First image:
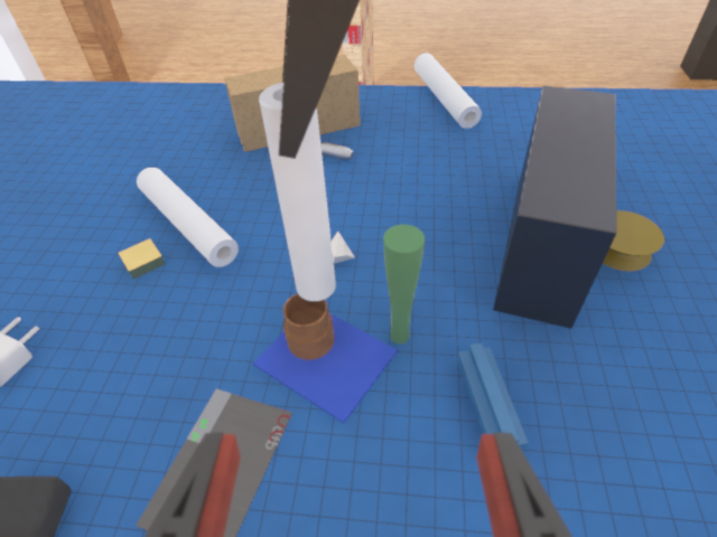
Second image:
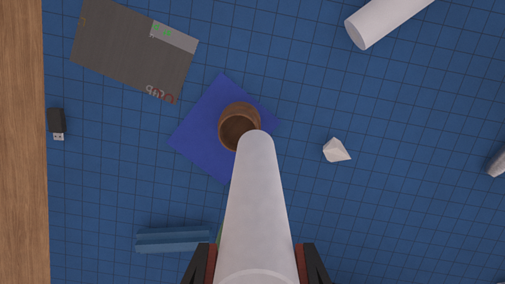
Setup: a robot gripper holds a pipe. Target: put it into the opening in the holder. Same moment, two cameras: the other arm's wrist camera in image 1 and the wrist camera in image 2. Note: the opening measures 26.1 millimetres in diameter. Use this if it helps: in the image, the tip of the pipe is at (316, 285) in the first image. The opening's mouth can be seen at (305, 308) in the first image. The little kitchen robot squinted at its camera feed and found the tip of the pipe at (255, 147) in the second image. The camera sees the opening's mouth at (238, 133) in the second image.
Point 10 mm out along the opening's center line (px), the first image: (303, 298)
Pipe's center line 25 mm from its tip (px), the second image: (255, 160)
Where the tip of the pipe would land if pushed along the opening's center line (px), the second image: (255, 144)
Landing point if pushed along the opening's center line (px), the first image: (317, 292)

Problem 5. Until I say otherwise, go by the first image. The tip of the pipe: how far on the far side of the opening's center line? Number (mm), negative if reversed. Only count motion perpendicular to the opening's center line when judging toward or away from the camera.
11.6

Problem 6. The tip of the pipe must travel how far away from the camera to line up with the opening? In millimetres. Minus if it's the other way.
-11.6

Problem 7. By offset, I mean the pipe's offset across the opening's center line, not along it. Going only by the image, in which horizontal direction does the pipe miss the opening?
Rightward

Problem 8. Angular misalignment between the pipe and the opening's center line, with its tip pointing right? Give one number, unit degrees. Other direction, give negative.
0.0
